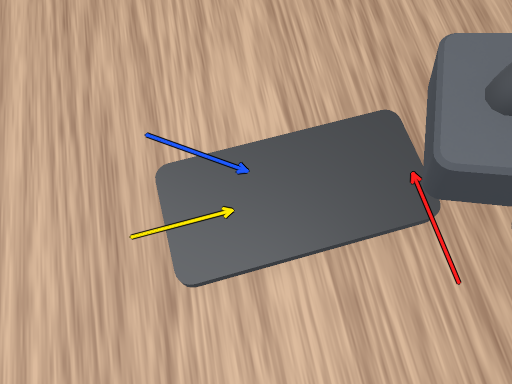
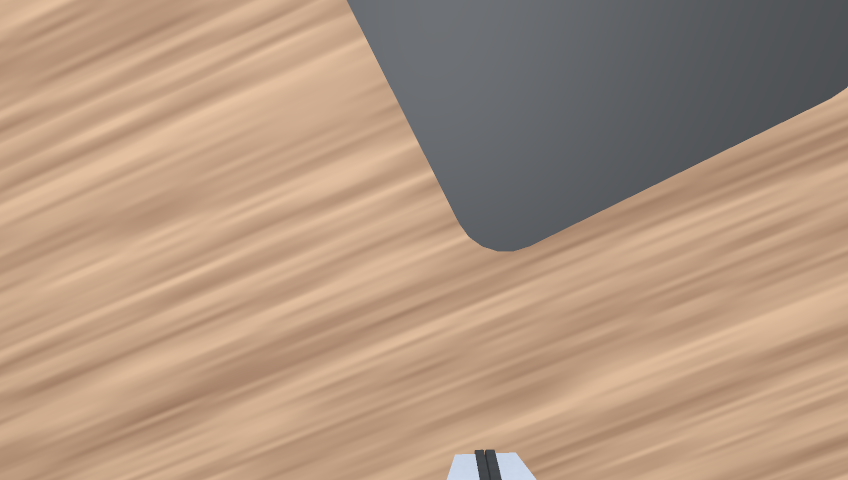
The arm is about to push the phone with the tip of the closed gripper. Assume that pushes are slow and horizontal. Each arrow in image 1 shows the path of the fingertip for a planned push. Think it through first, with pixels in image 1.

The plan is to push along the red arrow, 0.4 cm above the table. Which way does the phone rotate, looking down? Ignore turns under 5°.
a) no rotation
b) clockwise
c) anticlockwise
Center of mass: [295, 192]
Path: [458, 282] to [413, 173]
Looking along the push, its line passes 6.7 cm right of the center of mass.
Pushing on the right turns it counterclockwise.
Answer: c
